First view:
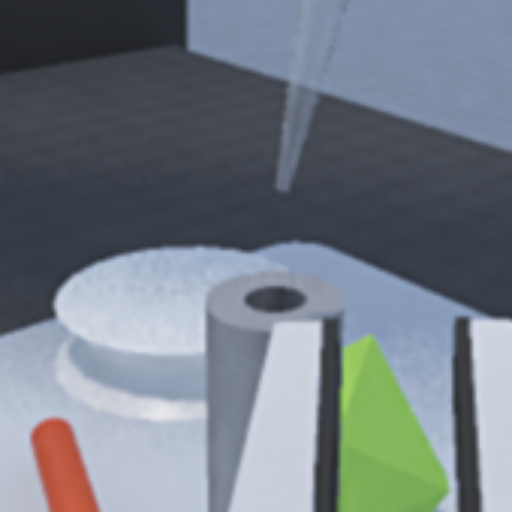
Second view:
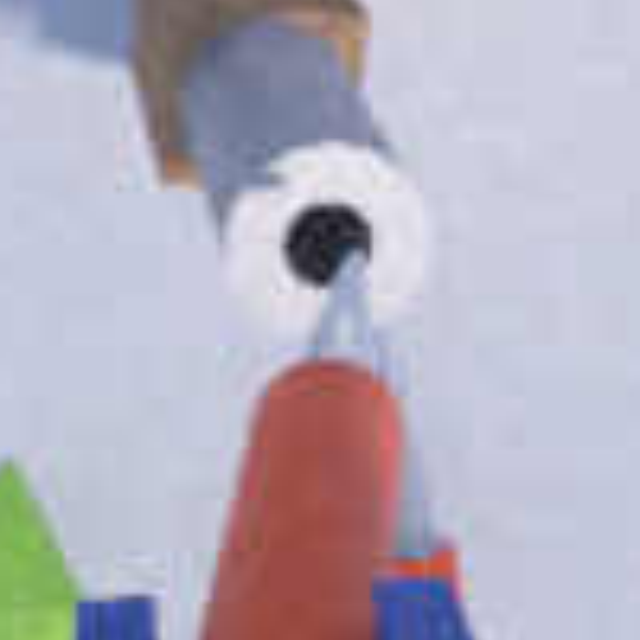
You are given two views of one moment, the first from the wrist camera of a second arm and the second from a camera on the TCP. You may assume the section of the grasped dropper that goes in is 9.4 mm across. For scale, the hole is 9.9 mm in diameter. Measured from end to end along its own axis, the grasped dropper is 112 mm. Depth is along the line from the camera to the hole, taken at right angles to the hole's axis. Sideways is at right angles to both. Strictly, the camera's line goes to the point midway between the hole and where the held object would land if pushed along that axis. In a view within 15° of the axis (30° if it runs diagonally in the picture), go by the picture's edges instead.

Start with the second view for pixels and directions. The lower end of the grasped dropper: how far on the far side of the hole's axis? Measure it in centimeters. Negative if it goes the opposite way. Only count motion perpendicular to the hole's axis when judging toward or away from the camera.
-0.5

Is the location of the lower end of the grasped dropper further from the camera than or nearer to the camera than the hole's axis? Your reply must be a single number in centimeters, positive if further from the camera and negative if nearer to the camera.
-0.5

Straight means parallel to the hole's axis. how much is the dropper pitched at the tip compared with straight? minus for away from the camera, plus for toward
-5°

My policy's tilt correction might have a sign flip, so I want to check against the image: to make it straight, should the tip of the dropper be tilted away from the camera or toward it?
The tip should be tilted toward the camera.

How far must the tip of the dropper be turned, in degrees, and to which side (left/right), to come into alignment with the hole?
10 degrees, left

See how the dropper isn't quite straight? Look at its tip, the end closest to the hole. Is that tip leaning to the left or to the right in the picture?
Right

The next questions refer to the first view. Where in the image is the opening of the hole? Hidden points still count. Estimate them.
x=275, y=299

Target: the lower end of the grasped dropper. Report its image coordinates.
x=282, y=188

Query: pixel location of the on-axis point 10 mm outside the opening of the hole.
x=275, y=240

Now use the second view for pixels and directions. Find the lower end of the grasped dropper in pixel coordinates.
x=356, y=259

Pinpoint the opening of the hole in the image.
x=328, y=245

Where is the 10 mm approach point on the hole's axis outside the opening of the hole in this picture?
x=342, y=275

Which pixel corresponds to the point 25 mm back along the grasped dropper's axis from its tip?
x=341, y=347

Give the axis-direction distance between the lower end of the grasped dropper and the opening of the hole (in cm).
2.0

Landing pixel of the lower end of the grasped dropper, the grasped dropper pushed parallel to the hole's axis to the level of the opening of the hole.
x=328, y=199

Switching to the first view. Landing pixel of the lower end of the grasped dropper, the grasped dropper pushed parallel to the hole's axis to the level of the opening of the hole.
x=281, y=313

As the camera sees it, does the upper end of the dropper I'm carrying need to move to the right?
No

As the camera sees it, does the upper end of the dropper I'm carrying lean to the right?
Yes
